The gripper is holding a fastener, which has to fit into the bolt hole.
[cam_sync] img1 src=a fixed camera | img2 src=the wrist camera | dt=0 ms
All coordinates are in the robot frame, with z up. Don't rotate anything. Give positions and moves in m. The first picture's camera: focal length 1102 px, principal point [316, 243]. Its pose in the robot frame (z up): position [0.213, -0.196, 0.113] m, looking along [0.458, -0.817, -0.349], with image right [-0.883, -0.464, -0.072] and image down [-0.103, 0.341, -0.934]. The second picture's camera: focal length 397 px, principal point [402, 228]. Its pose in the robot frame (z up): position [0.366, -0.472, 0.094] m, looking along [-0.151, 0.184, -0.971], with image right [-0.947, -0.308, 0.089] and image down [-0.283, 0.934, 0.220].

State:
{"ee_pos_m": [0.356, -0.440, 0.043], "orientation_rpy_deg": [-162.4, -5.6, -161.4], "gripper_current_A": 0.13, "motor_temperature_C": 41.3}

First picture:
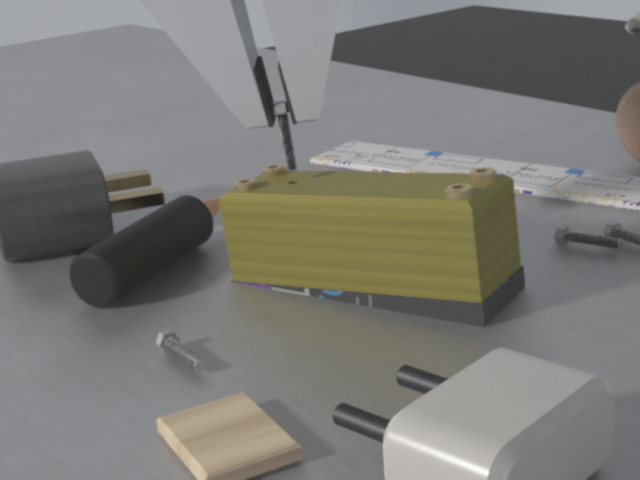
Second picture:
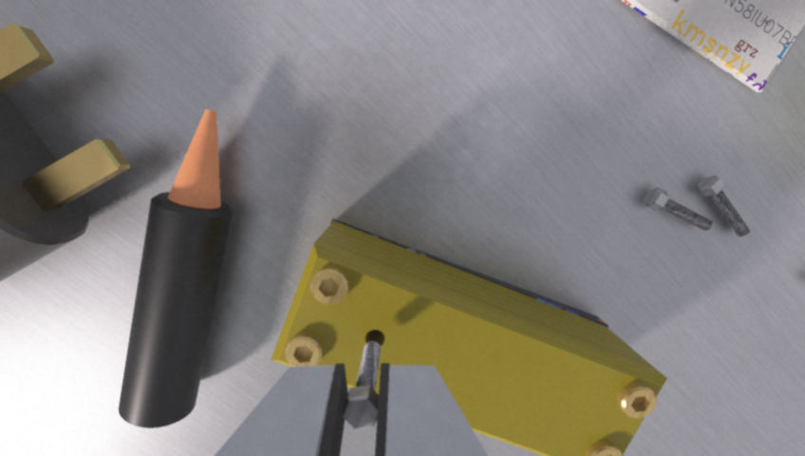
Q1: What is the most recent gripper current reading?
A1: 0.13 A
